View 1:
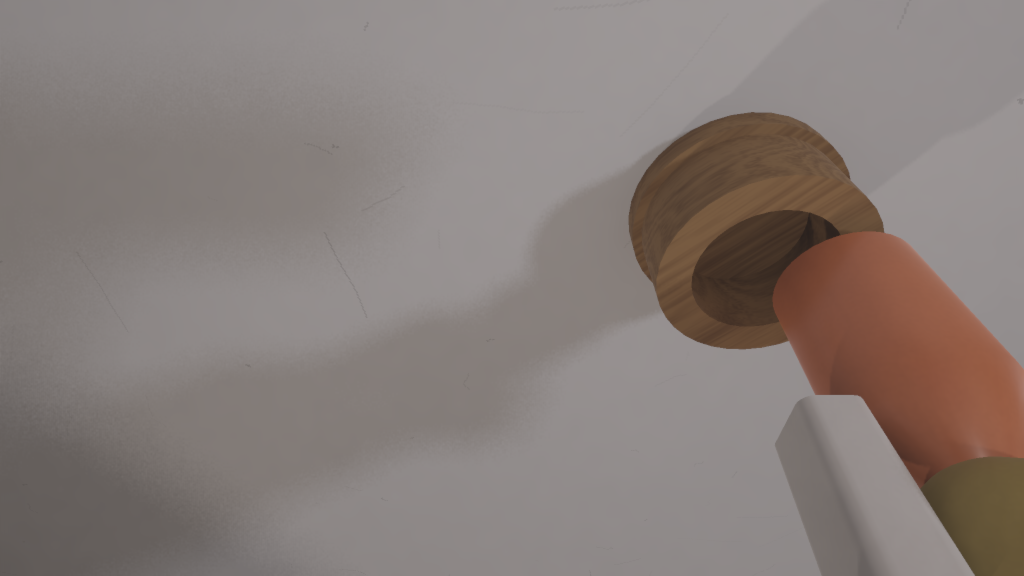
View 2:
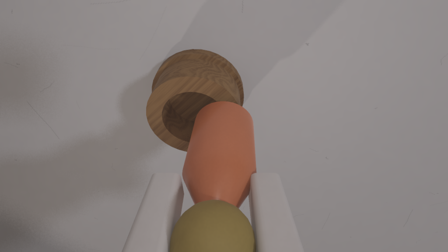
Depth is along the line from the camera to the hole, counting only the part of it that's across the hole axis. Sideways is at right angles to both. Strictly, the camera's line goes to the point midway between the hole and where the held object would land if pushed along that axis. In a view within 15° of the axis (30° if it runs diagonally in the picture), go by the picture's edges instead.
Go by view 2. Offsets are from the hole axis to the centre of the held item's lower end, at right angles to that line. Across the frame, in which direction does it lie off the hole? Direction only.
right
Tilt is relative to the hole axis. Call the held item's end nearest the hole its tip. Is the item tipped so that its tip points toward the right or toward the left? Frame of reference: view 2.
Its tip points toward the right.
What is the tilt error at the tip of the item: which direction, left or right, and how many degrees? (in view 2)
Right, 2°
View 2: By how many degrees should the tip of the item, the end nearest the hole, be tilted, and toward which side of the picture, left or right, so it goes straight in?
2° to the left
